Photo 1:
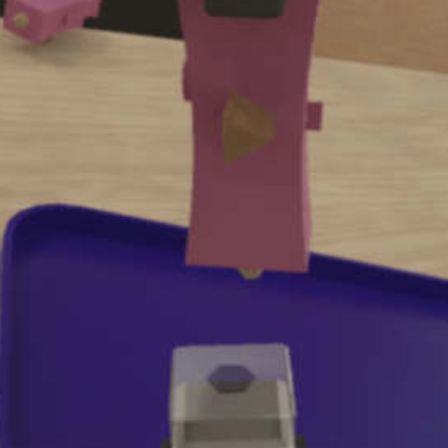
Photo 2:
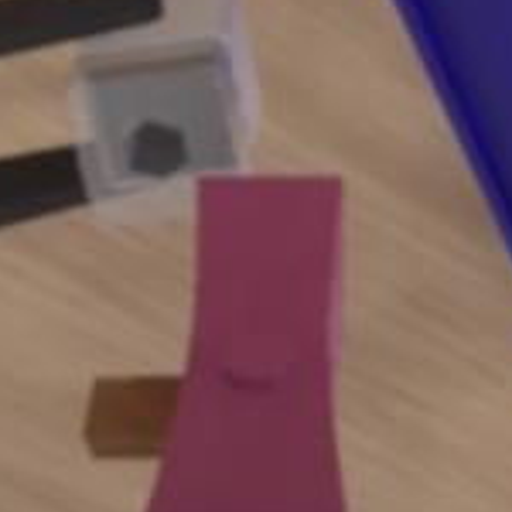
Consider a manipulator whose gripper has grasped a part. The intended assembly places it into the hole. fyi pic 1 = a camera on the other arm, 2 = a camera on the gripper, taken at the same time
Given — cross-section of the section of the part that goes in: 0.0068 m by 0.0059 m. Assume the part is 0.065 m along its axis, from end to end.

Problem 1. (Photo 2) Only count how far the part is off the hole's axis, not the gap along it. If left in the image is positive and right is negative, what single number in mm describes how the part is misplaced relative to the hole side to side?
-13.9 mm
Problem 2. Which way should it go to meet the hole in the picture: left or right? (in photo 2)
Left
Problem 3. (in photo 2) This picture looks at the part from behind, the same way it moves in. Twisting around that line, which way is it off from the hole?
Clockwise.
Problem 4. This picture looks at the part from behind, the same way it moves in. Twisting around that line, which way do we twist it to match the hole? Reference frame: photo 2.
Counterclockwise.
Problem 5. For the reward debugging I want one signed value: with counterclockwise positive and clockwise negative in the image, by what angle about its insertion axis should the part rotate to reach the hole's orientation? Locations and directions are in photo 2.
9°
